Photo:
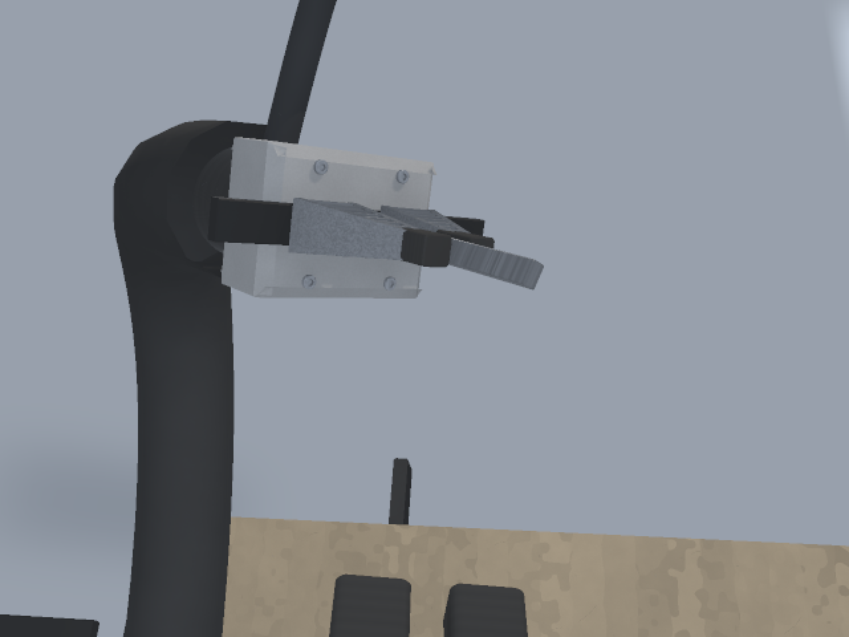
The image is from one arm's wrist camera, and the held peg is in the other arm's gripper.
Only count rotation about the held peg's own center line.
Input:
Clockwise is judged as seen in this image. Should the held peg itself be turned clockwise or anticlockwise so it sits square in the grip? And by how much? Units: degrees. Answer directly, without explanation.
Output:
20.5 degrees anticlockwise

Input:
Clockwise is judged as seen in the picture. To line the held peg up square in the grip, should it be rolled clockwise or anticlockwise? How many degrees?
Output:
20.5 degrees anticlockwise
